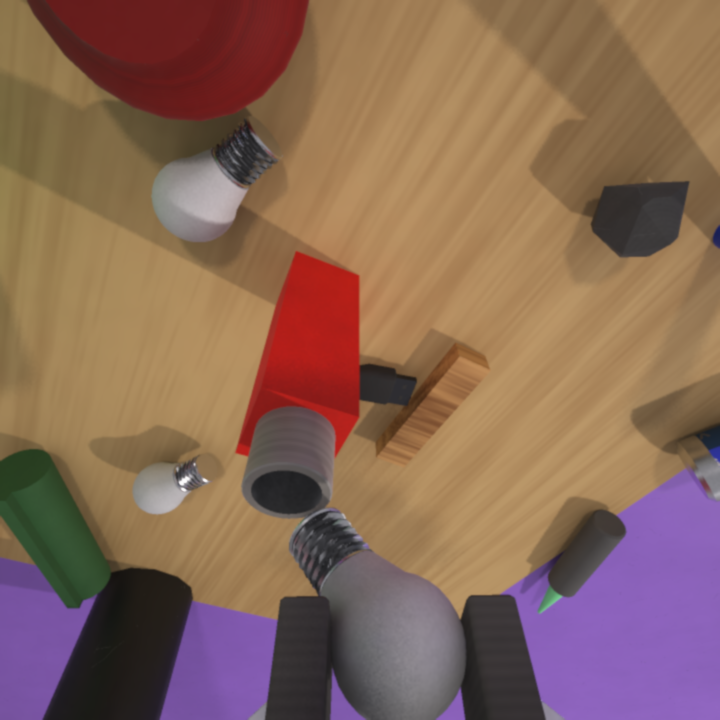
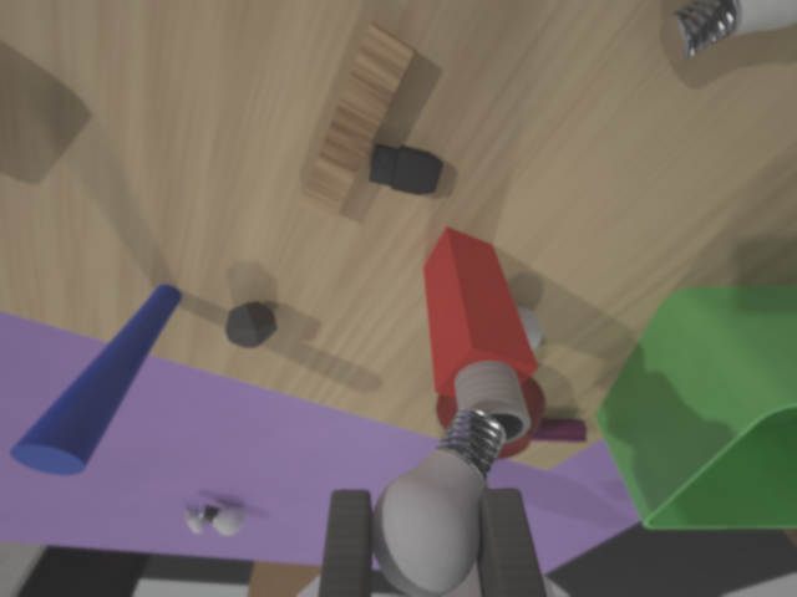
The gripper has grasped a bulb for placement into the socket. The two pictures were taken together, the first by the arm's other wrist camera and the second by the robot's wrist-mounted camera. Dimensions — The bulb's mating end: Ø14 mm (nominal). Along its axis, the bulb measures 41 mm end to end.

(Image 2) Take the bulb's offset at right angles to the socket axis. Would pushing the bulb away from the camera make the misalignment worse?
No

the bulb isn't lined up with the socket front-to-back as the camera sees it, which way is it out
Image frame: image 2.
forward, toward the camera

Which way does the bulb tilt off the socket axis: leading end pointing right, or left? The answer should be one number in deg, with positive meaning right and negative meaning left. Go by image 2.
34

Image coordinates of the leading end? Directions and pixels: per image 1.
x=315, y=530

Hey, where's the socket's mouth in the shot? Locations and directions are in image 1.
x=286, y=493

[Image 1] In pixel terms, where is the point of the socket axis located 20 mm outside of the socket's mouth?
x=273, y=585

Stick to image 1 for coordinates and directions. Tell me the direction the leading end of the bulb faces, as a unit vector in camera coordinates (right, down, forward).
[-0.57, -0.44, 0.70]

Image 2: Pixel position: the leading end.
x=481, y=424

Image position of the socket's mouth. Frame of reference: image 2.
x=496, y=428

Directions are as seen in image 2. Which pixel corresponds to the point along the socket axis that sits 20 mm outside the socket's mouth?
x=512, y=502

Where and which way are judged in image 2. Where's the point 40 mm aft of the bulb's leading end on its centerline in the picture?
x=396, y=579

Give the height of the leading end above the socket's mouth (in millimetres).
3.8 mm

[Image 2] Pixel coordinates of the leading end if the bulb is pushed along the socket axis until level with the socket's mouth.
x=479, y=412

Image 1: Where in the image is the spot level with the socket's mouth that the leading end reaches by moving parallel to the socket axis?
x=316, y=515
